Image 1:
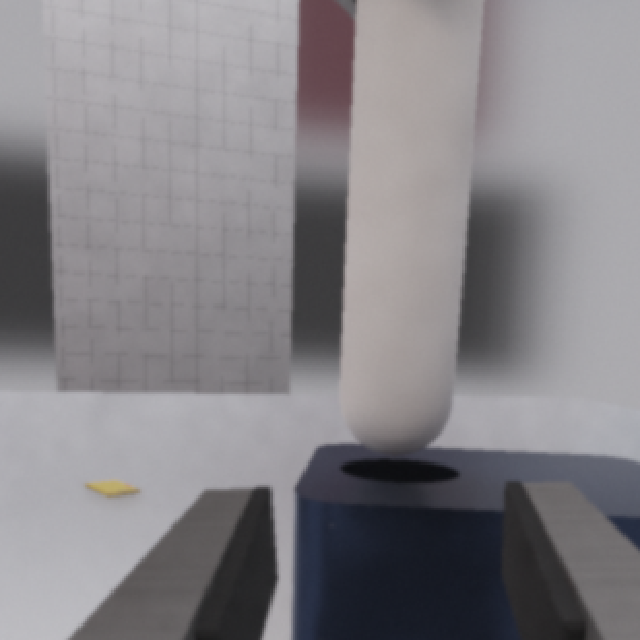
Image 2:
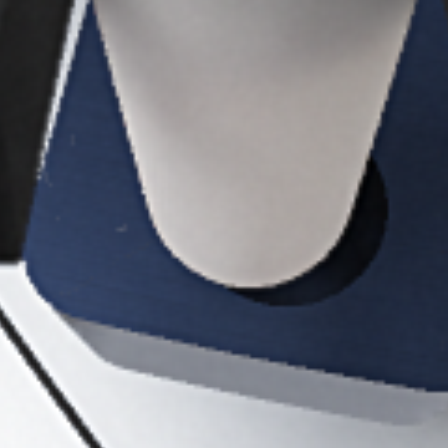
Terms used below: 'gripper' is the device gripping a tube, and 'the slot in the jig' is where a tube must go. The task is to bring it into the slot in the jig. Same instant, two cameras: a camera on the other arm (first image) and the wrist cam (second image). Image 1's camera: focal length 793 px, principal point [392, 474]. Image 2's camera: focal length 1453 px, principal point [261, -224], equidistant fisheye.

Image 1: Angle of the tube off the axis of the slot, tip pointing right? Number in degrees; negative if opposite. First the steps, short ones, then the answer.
Tip at [392, 453]
50 mm back along its center line: [406, 223]
If it were straight, that would be at [404, 223]
The difference has a component of 2.4 px right
At about 4.69 px/mm, that's 2.4 / 4.69 = 0.5 mm
Its top leans asin(0.5 / 50) = 1° that way, so its tip points left
So: -1
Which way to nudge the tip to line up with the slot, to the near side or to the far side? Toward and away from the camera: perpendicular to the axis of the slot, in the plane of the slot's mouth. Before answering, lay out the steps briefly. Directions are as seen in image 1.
Image 1: tip at [392, 453], slot at [399, 470]
Image 2: tip at [249, 208], slot at [286, 207]
Let g be the gap along the axis, d the offset away from image 1's camera, and s the offset to the right in image 1
s ≈ -1.8 mm
In image 1 it looks 3.7 mm out along the axis: 0.98 g + 0.2 d = 3.7
In image 2 it looks -4.8 mm across the axis (right is positive): -0.99 d + 0.17 s = -4.8
Solving: g = 2.8 mm, d = 4.5 mm
So: near side
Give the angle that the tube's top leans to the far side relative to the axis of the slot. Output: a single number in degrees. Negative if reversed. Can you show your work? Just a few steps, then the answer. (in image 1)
If it were straight, the tube would be seen about 80° from end-on
It's seen about 79° from end-on
Its top leans 80 - 79 = 1° to the near side, so its tip points to the far side
So: -1
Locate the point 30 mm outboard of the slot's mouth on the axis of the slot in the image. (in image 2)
[289, 150]
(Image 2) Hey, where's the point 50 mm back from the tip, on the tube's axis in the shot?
[251, 94]
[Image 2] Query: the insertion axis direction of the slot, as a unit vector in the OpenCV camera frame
[0.01, 0.49, 0.87]
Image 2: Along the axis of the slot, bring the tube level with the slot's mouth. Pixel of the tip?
[249, 212]
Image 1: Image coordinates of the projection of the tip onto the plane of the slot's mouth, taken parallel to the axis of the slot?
[392, 465]
